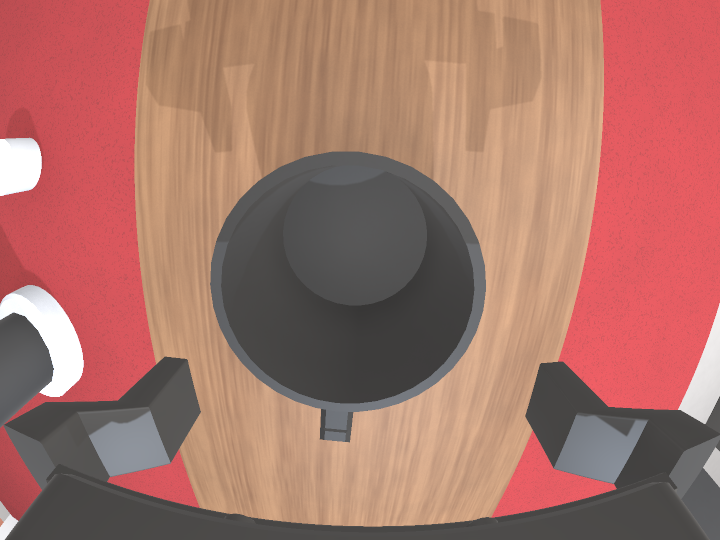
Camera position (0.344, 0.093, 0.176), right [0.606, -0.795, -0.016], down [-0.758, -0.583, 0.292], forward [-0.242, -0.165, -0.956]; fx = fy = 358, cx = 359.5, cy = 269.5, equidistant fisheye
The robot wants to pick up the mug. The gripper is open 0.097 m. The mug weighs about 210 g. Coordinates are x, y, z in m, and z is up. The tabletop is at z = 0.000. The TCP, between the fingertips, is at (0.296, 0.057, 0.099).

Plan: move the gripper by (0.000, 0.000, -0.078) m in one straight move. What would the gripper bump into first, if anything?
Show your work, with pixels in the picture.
Path of the gripper's tip: (363, 398) to (364, 294)
Height above the table: 0.099 m to 0.021 m
After 0.058 m, the body of the gripper hits the mug at (273, 388).
Answer: The mug

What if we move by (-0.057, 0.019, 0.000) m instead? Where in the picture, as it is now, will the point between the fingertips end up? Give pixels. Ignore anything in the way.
(216, 467)

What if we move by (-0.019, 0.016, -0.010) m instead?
(283, 390)
